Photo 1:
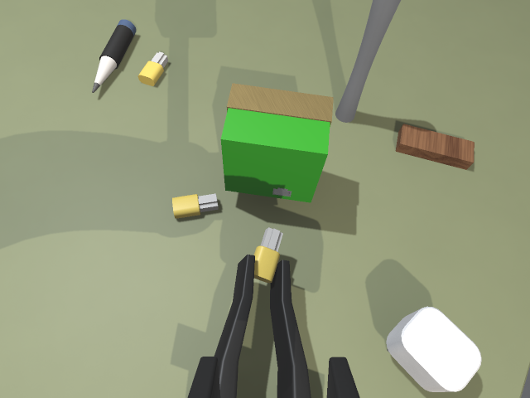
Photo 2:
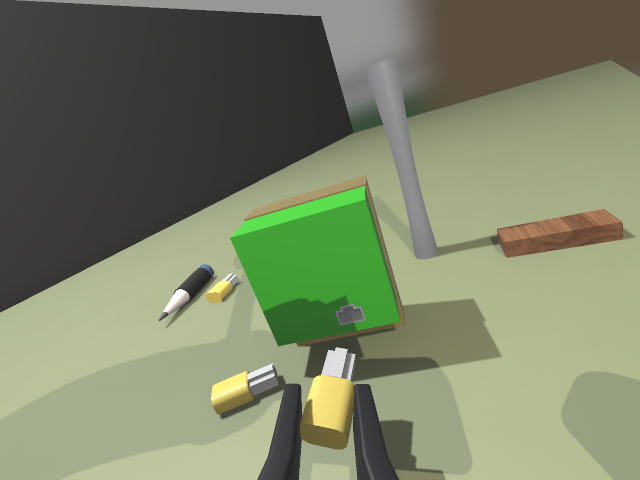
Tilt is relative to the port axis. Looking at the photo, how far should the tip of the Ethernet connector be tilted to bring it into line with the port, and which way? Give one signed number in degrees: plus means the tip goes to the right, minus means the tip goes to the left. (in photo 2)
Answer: -7°
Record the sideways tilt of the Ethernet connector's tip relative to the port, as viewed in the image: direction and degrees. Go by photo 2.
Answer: Right, 7°
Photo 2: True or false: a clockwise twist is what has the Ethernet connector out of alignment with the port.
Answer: True
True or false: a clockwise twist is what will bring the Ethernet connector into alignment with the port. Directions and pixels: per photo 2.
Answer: False
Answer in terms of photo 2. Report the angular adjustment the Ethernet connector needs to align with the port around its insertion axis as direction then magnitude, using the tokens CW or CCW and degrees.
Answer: CCW 18
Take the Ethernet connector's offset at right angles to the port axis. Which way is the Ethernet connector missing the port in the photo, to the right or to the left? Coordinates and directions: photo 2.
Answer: It's missing it to the left.
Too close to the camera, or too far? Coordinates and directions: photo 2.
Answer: Too close.
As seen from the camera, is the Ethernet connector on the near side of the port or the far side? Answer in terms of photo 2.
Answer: near
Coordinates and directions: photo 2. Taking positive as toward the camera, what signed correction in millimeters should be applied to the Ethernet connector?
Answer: -2 mm
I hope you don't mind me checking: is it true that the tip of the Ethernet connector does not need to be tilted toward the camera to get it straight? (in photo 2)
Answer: Yes
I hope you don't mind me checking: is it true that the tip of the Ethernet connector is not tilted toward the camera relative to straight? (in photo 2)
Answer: No
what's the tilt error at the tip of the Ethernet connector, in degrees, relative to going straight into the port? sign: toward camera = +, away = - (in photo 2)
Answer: +7°
